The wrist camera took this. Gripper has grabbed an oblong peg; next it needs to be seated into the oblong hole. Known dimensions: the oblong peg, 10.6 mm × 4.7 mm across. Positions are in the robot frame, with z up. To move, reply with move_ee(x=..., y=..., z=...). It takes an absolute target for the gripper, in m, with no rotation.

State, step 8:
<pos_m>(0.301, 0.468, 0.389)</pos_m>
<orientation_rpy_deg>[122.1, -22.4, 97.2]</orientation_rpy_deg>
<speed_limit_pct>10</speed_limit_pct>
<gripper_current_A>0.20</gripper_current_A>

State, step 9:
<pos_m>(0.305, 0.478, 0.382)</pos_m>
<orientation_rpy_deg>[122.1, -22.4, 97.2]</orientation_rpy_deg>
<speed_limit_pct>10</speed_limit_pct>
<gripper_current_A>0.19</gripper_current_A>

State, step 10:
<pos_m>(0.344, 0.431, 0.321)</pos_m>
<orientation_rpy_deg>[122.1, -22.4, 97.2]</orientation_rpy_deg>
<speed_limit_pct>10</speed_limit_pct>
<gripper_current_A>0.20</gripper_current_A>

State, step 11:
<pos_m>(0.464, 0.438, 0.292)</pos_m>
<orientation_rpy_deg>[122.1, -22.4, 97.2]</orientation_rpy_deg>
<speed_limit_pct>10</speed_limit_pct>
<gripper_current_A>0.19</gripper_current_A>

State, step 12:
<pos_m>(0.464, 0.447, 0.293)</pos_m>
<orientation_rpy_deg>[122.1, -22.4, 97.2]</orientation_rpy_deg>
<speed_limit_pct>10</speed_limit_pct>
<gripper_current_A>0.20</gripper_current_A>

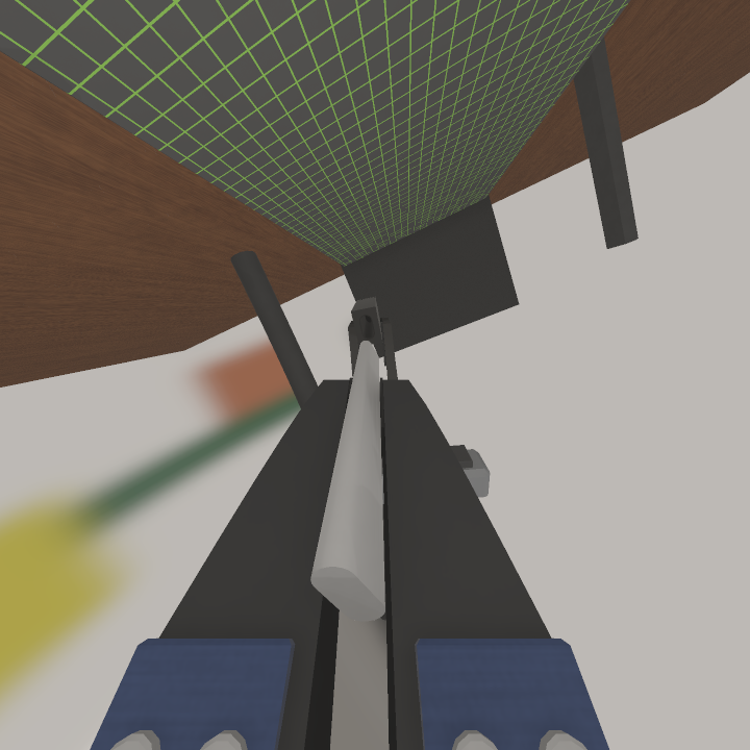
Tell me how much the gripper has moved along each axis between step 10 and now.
(0.120, 0.016, -0.028)

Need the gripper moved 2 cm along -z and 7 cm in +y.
move_ee(x=0.464, y=0.517, z=0.273)
